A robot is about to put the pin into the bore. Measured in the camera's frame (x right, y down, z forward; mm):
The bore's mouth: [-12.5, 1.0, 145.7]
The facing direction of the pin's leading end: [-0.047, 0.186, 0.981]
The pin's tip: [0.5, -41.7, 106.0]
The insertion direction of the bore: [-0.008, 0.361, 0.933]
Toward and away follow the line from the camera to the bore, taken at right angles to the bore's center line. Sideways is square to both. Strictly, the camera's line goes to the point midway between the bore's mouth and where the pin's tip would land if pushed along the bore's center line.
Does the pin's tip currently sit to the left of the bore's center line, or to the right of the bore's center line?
right
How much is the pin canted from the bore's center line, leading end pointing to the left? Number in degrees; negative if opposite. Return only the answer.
1
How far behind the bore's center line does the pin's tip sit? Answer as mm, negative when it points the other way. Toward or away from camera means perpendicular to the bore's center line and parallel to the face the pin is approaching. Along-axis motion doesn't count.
24.4
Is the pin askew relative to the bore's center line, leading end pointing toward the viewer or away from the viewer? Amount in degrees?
away, 11°
